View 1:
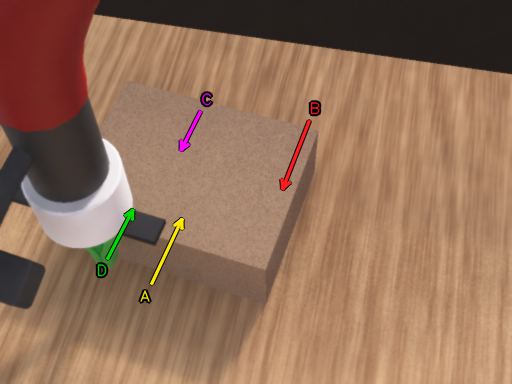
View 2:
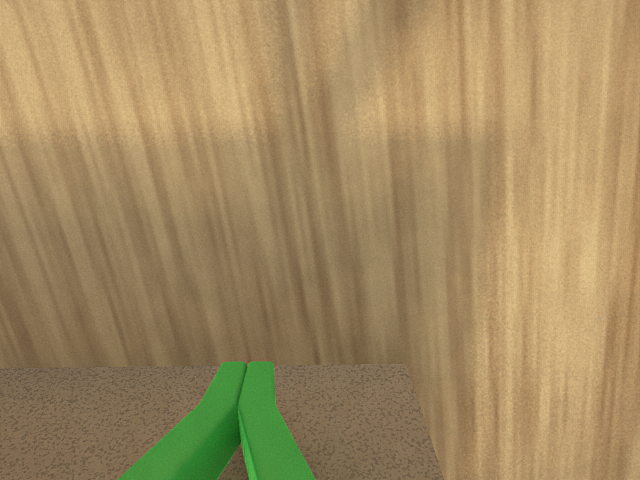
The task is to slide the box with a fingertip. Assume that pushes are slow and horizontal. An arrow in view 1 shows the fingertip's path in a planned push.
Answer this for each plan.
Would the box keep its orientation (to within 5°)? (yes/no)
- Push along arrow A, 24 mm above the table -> yes
